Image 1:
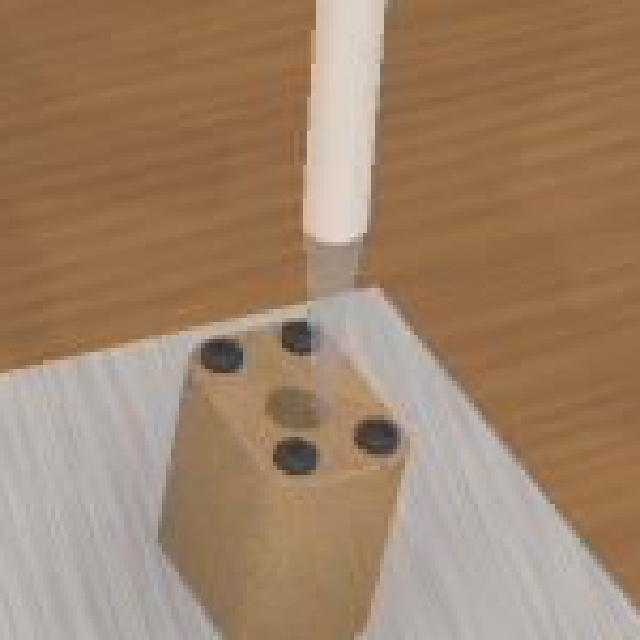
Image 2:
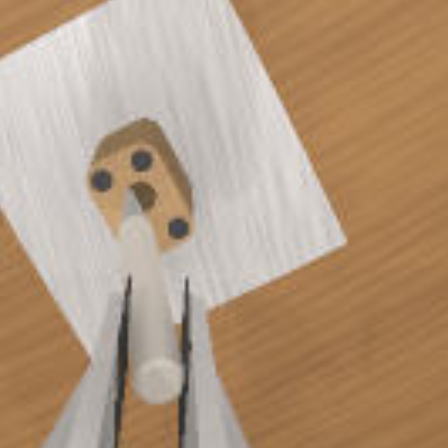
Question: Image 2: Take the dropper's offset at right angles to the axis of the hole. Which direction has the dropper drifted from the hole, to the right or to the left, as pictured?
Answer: It has drifted to the left.

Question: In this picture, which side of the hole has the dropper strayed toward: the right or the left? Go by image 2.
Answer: It has strayed toward the left.

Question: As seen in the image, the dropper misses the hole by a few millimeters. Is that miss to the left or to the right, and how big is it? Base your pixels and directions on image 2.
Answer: To the left, 4 mm

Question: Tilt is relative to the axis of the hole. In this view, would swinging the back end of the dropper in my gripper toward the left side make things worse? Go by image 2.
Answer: No
